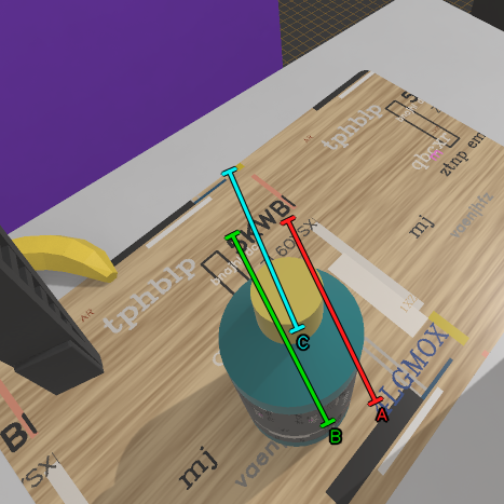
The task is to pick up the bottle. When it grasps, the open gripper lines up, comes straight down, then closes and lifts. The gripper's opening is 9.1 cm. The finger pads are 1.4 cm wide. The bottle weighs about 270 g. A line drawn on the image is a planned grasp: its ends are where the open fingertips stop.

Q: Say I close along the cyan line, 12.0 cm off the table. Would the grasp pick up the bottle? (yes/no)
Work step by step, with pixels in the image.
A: Open fingertips: (229, 171) and (297, 328)
Way in: a finger hits the bottle at (313, 305).
Answer: no
